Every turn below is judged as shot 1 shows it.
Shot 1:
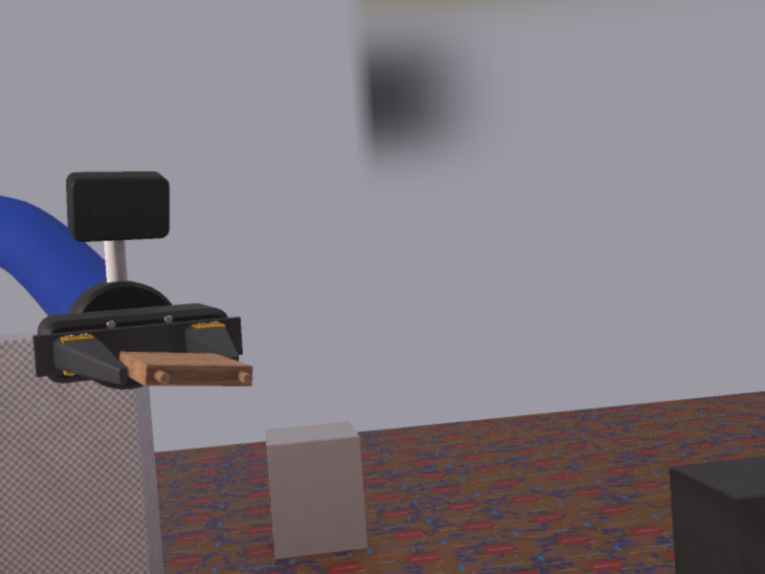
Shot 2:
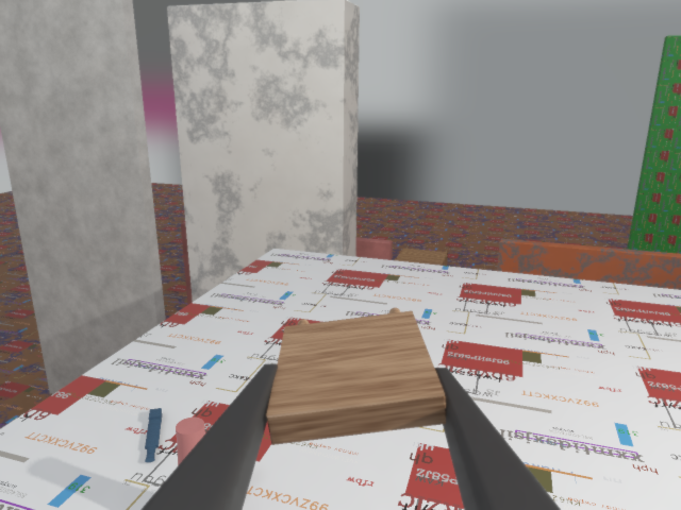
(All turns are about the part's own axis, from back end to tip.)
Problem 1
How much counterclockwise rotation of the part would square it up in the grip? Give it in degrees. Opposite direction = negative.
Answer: 7.6
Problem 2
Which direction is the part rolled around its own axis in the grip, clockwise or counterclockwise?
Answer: Clockwise
